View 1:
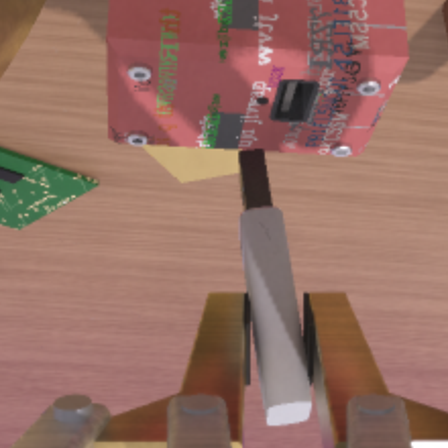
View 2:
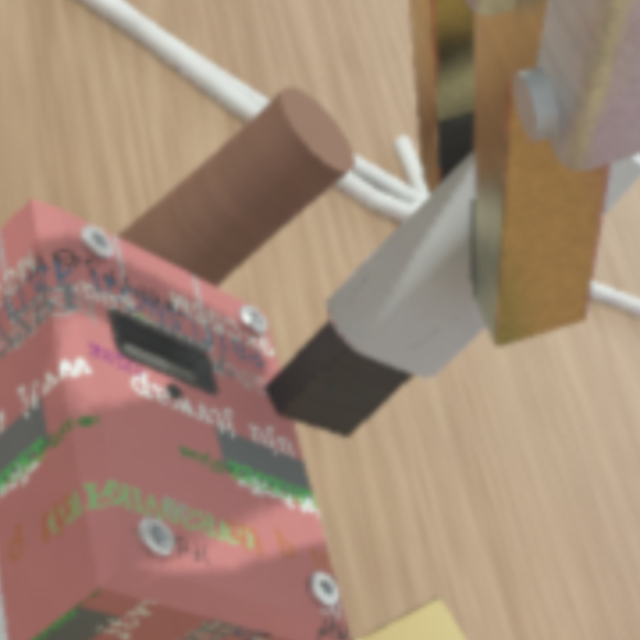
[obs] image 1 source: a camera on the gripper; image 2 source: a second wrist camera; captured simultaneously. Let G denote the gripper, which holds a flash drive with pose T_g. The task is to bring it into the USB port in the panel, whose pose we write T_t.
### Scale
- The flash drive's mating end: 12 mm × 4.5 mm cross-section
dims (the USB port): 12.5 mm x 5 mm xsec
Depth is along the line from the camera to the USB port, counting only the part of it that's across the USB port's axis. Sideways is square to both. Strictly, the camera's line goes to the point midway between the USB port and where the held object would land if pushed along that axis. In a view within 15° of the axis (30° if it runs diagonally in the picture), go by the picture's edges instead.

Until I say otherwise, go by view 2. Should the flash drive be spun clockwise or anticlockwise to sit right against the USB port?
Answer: clockwise
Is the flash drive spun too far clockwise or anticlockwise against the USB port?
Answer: anticlockwise
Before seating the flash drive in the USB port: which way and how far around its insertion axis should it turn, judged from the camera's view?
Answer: clockwise 6.8°
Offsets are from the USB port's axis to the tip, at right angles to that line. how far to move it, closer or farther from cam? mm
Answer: closer, 7 mm
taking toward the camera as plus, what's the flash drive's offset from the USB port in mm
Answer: -7 mm
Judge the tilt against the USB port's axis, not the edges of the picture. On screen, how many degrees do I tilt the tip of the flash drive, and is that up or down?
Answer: 6.0°, up
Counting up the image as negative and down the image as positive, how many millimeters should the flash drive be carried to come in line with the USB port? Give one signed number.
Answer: -14 mm
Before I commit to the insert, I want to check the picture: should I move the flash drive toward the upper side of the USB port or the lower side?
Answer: Move it toward the upper side in the picture.
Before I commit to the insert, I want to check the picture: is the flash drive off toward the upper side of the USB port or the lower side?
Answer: It's off toward the lower side in the picture.
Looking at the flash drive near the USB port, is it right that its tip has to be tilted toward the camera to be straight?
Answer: No
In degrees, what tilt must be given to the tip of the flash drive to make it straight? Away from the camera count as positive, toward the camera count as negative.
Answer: +5.0°
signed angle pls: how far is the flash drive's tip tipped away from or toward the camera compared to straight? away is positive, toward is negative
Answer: -5.0°
